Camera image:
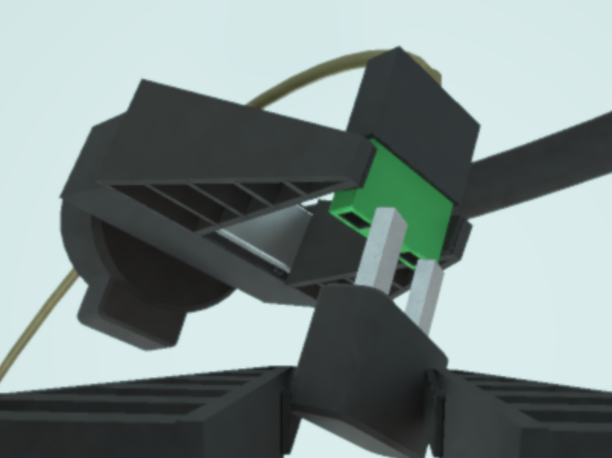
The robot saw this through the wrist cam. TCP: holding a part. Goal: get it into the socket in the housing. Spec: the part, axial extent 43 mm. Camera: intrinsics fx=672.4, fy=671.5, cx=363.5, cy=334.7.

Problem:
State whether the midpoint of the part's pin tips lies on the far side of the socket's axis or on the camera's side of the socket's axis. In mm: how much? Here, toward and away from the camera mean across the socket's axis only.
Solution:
34 mm to the camera's side
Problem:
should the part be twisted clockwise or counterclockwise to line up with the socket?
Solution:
counterclockwise
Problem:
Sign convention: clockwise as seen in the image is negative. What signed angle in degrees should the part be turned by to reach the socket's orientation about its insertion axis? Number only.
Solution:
19
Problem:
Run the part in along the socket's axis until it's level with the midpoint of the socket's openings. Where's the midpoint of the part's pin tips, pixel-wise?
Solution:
[428, 185]
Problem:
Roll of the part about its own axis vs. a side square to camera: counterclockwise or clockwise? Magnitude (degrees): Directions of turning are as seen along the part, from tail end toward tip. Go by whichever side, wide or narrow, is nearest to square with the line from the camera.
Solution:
29° counterclockwise
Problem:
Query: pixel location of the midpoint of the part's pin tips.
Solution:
[413, 240]
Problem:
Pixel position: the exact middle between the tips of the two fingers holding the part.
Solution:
[362, 393]
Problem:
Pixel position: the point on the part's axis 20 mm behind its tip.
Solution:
[389, 330]
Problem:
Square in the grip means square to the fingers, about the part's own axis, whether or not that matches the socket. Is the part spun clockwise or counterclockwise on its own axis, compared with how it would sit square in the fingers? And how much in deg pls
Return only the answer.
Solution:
27° counterclockwise
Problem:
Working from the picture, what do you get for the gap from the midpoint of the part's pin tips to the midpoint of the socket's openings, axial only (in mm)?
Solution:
13
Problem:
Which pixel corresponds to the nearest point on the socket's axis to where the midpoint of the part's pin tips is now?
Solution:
[371, 286]
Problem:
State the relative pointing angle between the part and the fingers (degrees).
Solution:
65
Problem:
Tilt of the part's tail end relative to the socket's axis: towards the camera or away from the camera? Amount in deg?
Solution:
0°
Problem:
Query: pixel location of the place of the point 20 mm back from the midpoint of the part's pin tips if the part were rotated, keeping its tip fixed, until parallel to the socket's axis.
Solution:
[389, 330]
